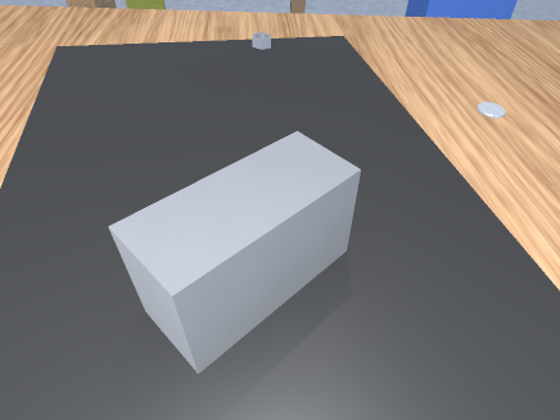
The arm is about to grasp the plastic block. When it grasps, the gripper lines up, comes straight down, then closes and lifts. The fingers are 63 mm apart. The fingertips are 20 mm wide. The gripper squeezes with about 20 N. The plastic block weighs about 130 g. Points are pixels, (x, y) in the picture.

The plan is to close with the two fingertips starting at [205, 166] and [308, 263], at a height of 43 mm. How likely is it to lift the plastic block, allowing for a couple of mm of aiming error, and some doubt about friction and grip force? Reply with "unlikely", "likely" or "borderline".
likely
